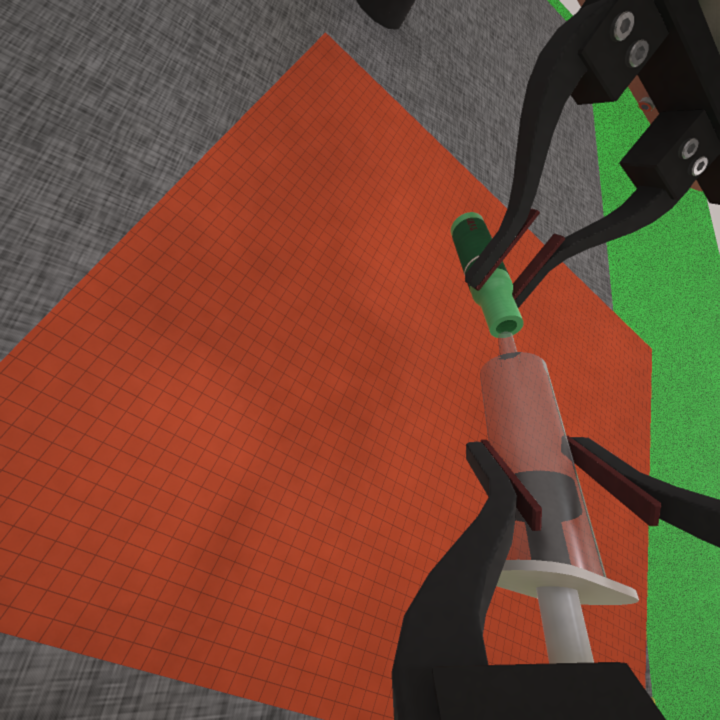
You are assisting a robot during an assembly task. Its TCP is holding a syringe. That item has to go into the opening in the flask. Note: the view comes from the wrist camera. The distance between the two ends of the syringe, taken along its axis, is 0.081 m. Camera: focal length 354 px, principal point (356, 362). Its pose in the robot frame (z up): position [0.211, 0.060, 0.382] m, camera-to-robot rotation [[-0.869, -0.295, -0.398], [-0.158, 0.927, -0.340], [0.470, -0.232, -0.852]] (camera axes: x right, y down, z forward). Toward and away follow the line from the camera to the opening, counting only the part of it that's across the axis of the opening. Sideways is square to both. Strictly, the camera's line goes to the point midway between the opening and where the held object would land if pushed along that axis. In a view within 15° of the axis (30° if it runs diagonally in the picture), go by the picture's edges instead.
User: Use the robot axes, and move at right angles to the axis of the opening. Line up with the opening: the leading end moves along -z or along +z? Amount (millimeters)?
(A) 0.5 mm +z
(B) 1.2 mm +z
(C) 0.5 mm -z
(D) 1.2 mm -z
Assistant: B

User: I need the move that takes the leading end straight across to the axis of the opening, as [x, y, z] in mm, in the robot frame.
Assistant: [-0.4, -0.5, 1.2]

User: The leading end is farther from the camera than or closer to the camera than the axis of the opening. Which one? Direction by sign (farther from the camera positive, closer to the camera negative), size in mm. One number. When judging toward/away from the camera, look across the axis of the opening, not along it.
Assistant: 0.3

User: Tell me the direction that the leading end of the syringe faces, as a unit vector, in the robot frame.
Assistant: [-0.12, -0.95, -0.30]

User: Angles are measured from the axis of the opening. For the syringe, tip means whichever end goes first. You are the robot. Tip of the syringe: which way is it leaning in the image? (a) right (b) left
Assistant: a

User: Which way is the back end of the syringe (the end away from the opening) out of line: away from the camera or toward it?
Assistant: Toward it

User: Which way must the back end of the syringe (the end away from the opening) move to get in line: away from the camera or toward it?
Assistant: Away from the camera

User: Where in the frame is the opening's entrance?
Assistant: (506, 327)

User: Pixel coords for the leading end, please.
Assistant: (505, 336)

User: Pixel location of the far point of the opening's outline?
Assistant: (508, 333)

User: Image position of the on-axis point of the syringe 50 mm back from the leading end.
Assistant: (539, 504)

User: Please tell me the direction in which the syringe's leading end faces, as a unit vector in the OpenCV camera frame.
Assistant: [0.11, -0.77, 0.62]

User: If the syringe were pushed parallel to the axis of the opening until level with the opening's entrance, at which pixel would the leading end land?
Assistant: (502, 329)
